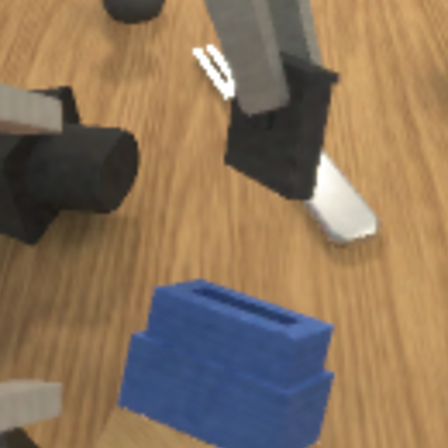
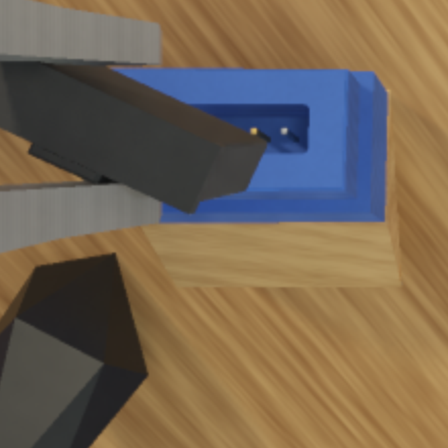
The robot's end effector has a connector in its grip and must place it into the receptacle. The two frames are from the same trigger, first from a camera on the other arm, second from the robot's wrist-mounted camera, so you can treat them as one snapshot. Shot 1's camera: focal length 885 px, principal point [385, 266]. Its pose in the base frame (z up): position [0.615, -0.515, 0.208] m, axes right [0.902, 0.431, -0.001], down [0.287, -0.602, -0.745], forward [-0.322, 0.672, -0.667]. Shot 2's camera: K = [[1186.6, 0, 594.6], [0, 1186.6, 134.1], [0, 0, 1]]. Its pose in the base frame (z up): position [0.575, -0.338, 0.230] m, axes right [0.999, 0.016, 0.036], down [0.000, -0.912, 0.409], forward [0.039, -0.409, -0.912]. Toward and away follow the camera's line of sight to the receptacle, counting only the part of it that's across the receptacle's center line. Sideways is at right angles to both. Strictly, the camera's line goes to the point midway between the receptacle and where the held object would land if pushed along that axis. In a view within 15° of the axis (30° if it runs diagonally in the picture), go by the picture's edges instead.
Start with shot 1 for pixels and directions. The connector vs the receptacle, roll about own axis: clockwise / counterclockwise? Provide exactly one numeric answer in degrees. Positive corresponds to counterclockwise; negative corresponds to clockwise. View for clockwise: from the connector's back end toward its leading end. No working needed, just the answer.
-25

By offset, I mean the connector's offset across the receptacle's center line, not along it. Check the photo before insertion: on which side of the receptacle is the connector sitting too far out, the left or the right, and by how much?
The left, 1.1 mm

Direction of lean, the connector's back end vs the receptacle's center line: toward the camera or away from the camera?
Toward

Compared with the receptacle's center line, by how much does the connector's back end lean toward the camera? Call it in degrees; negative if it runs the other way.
9

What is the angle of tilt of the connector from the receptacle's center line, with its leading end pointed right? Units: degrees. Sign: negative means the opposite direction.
4

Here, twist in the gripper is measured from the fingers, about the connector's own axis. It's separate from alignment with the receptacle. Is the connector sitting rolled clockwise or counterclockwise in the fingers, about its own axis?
Clockwise

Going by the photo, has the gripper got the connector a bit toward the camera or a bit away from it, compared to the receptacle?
A bit toward the camera, 4.1 mm.

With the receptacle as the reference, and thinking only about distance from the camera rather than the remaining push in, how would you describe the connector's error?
Closer to the camera than the target
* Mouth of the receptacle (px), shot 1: [245, 305]
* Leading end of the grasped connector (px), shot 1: [267, 180]
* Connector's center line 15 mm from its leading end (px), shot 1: [278, 108]
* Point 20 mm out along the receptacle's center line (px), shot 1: [265, 215]
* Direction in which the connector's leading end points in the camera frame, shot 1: [-0.19, 0.92, 0.35]
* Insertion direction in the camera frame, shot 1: [-0.24, 0.95, 0.19]
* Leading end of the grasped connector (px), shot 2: [162, 124]
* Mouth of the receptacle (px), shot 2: [221, 128]
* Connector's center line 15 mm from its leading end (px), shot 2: [118, 124]
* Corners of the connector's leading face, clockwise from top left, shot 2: [79, 53], [269, 141], [245, 193], [54, 106]
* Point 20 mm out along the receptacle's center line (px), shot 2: [177, 101]
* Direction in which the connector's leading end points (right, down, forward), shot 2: [-0.05, -0.01, 1.00]
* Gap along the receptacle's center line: 27.8 mm
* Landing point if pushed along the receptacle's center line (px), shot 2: [226, 158]
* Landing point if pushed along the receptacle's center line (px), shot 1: [239, 309]

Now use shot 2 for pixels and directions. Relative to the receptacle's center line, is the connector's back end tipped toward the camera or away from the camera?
Toward

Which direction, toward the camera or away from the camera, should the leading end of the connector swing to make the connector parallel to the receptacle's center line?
Toward

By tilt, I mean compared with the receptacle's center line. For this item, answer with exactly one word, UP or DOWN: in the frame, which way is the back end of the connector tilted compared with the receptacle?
DOWN

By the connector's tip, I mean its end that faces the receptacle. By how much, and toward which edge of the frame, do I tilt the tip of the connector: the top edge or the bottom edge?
8° toward the bottom edge
